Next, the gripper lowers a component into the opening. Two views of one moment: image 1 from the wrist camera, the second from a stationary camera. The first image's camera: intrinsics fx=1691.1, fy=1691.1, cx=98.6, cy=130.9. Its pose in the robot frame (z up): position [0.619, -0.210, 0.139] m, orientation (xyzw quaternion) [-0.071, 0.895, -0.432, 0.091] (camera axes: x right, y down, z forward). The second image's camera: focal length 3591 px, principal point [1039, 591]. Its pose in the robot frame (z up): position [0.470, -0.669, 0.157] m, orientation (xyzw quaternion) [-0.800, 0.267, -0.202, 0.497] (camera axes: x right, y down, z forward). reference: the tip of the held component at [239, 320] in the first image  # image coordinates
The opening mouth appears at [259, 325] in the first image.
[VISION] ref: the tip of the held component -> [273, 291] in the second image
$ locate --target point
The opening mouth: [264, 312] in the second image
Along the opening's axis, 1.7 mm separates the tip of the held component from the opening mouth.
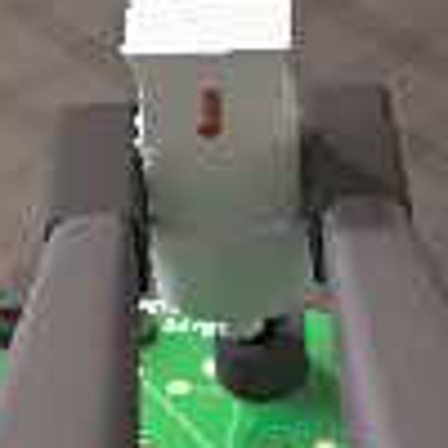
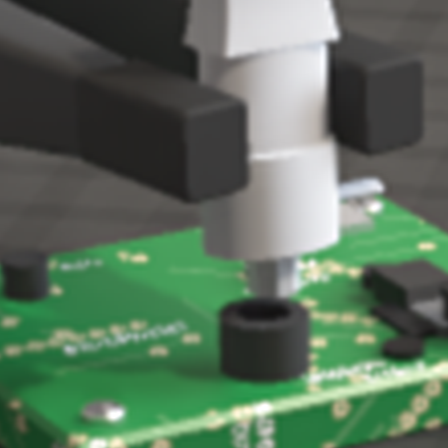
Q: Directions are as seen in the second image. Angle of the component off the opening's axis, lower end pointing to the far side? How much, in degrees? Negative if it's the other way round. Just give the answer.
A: -3

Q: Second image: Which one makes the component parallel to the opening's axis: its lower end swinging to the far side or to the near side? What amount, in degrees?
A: Far side, 3°

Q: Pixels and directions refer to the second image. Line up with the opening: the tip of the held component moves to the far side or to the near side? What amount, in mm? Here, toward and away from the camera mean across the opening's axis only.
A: Near side, 1.9 mm

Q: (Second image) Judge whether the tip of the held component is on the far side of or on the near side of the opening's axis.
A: Far side

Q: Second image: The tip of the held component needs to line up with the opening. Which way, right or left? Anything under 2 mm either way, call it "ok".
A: ok

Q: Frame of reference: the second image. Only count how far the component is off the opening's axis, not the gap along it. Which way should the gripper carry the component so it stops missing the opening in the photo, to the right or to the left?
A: It should carry it to the left.
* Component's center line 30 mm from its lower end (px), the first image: [215, 98]
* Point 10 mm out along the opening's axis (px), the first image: [254, 254]
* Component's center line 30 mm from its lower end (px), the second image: [260, 20]
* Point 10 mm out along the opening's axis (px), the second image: [260, 225]
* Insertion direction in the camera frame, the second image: [-0.06, 0.90, 0.42]
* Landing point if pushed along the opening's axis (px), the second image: [274, 306]
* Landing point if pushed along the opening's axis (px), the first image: [240, 332]

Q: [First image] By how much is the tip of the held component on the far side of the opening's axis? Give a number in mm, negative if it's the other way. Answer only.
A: -0.8
